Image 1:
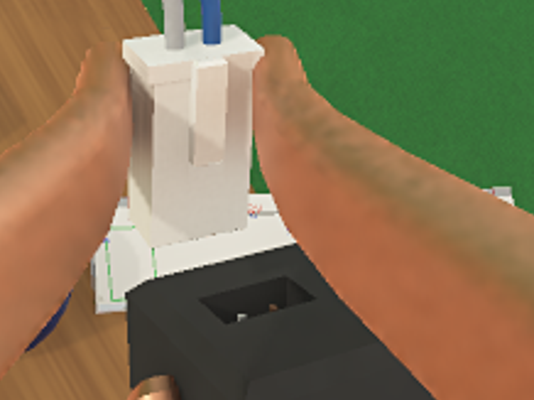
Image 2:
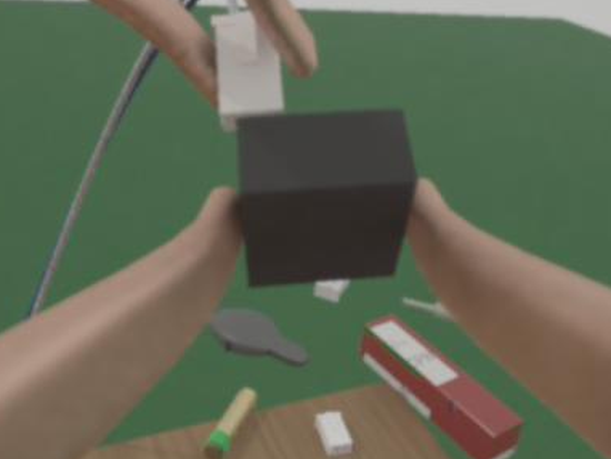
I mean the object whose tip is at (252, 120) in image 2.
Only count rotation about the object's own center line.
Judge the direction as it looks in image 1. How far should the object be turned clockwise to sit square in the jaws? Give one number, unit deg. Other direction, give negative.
23
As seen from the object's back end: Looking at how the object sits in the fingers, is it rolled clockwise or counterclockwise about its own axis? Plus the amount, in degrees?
Counterclockwise, 23°
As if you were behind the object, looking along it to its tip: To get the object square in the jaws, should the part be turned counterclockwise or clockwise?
Clockwise
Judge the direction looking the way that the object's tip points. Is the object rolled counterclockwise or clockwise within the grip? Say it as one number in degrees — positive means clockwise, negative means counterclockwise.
-23
